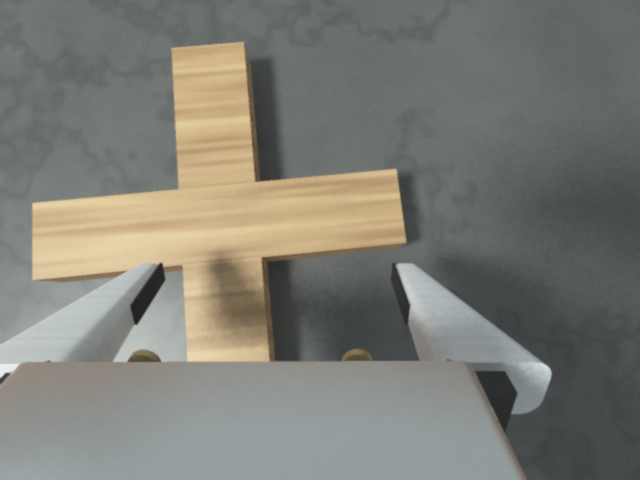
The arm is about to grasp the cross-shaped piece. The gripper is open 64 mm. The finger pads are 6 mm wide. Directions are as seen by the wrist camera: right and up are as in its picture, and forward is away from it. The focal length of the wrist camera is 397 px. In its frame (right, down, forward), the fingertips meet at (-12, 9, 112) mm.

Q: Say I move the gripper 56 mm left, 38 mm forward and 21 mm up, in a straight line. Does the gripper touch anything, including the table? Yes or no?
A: Yes
